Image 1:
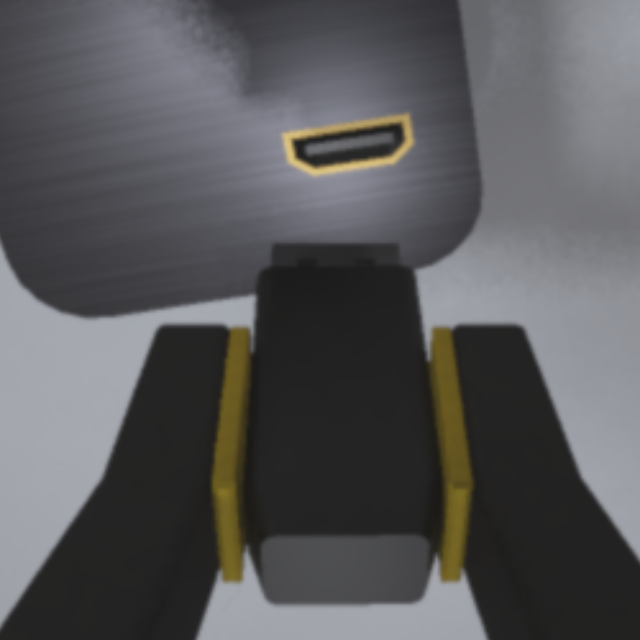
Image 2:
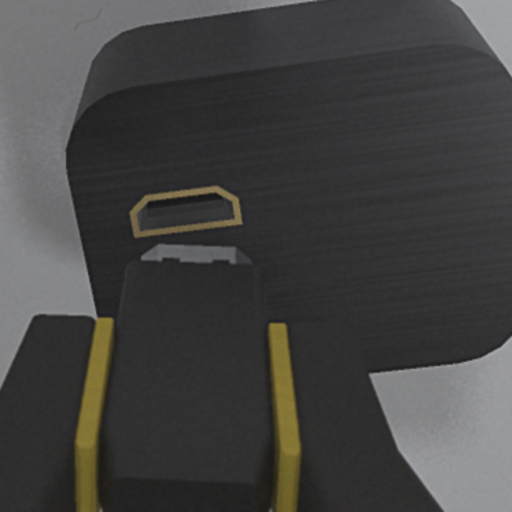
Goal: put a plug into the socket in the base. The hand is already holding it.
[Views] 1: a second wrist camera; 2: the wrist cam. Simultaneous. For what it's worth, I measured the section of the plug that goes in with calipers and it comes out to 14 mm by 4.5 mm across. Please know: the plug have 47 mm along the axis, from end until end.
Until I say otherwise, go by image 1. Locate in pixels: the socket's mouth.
(349, 146)

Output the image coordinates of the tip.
(335, 259)

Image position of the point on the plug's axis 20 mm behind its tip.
(338, 367)

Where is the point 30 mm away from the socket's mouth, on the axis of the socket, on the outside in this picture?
(353, 273)

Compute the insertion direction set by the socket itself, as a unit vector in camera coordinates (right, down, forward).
[0.00, -0.62, 0.78]

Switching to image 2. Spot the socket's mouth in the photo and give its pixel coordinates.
(184, 210)

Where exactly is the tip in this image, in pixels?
(196, 260)

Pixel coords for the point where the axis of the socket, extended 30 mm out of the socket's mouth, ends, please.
(179, 320)

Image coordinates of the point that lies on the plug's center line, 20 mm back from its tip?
(191, 348)

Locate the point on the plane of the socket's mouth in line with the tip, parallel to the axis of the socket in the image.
(197, 189)

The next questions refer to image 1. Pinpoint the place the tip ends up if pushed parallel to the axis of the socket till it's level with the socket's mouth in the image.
(335, 171)

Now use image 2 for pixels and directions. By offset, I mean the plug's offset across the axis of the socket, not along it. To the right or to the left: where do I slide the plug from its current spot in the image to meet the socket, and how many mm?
To the left, 1.8 mm

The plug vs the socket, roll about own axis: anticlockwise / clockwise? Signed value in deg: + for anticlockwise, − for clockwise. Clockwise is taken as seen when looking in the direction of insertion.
-10.0

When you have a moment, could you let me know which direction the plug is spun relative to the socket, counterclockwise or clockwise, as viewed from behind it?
Clockwise

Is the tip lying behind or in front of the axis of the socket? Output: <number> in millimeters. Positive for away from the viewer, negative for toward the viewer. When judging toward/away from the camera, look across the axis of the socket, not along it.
-3.6

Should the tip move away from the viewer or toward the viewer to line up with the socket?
Away
